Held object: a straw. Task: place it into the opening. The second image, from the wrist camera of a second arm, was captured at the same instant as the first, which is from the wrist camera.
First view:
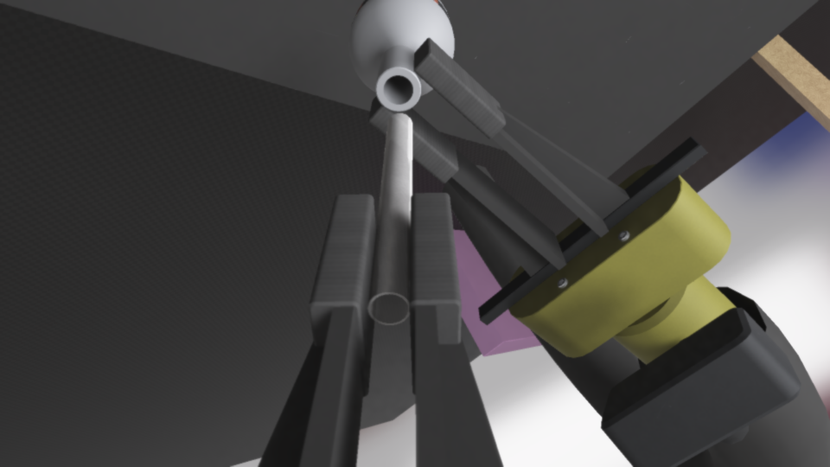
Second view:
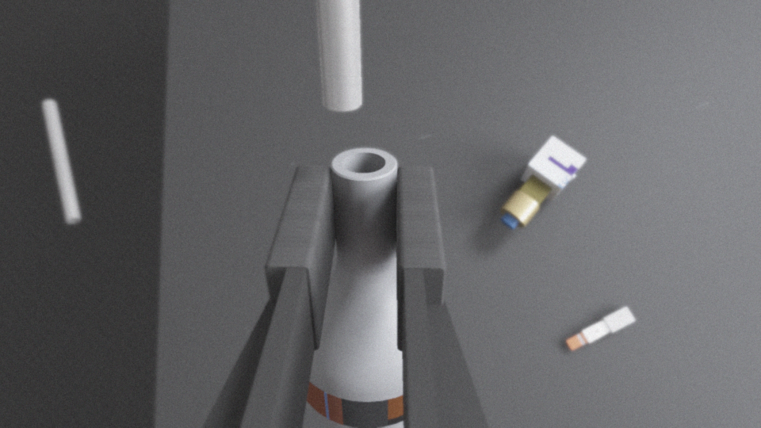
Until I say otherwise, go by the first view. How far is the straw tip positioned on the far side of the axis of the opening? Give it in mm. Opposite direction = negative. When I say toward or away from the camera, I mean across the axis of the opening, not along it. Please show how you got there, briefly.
The first view: tip at (399, 125), opening at (398, 90)
The second view: tip at (342, 103), opening at (364, 162)
Let g be the gap along the axis, d the offset away from the first view's camera, and s the offset to the right in the first view
s ≈ 1.4 mm
In the first view it looks 11.8 mm out along the axis: 0.32 g + 0.95 d - 0.01 s = 11.8
In the second view it looks 13.5 mm out along the axis: 0.88 g - 0.27 d - 0.4 s = 13.5
Solving: g = 17.9 mm, d = 6.4 mm
Answer: 6.4
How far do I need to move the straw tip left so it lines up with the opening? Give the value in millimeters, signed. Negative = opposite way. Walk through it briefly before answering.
Tip at (399, 125), opening at (398, 90)
Gap along the axis ≈ 18.0 mm
Pushed straight in, it lands at (400, 107)
Its miss has a component of 3.6 px right
Scale that way ≈ 2.67 px/mm
Offset = 3.6 / 2.67 = 1.3 mm
Answer: 1.3
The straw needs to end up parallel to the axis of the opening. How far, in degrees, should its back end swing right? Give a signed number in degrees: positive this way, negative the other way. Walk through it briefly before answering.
Tip at (399, 125)
50 mm back along its center line: (396, 193)
If it were straight, that would be at (396, 193)
The difference has a component of 0.0 px right
At about 3.61 px/mm, that's 0.0 / 3.61 = 0.0 mm
Its back end leans asin(0.0 / 50) = 0° that way
Answer: 0
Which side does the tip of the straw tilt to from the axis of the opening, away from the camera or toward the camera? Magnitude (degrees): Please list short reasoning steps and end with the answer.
If it were straight, the straw would be seen about 22° from end-on
It's seen about 22° from end-on
Its back end leans 22 - 22 = 0°
Answer: 0°
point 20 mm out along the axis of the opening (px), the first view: (397, 109)
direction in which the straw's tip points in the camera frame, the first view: [0.00, -0.54, 0.84]
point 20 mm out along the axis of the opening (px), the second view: (362, 87)
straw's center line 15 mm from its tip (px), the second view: (339, 37)
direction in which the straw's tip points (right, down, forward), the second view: [0.01, 0.83, 0.56]
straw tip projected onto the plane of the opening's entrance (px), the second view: (345, 172)
